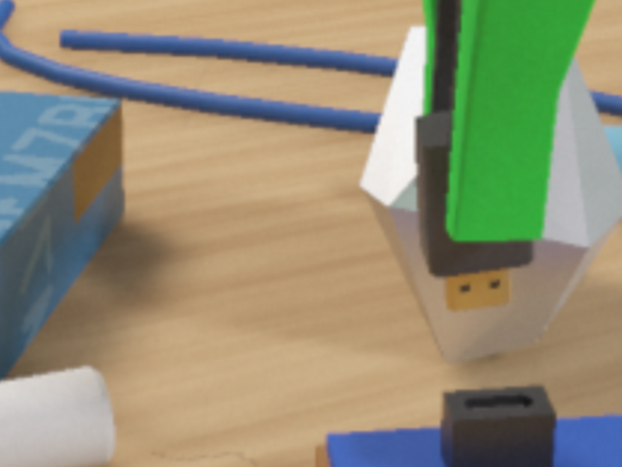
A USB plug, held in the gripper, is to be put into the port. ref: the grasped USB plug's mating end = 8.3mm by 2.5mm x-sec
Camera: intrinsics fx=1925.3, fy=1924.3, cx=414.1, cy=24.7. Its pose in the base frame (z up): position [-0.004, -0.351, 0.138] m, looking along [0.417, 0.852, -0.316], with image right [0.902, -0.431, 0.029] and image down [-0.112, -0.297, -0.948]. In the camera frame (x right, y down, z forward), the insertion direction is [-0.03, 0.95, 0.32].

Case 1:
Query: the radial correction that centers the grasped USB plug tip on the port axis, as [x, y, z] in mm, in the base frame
[2.9, -1.1, 0.0]

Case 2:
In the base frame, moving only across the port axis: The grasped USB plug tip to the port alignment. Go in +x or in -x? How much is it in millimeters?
+x, 3 mm

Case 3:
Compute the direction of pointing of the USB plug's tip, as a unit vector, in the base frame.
[0.12, 0.07, -0.99]

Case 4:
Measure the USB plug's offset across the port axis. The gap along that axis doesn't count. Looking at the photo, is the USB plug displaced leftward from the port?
Yes

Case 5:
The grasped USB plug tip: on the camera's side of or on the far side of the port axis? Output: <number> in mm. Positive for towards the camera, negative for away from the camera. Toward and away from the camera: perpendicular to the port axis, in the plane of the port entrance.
0

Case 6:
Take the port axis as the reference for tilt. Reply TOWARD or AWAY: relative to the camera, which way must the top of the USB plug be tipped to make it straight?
AWAY

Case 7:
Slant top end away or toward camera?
away

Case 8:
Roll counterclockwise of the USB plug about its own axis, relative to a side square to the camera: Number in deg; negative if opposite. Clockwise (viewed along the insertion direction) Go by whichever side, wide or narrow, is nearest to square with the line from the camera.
+10

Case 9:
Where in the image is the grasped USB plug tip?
(479, 303)

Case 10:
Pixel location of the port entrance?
(498, 402)

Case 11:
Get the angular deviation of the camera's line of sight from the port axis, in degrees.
61°

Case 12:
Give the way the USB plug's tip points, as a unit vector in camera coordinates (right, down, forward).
[0.06, 0.91, 0.42]

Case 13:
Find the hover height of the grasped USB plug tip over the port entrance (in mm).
14 mm

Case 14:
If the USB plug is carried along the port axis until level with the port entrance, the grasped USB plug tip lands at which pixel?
(474, 402)
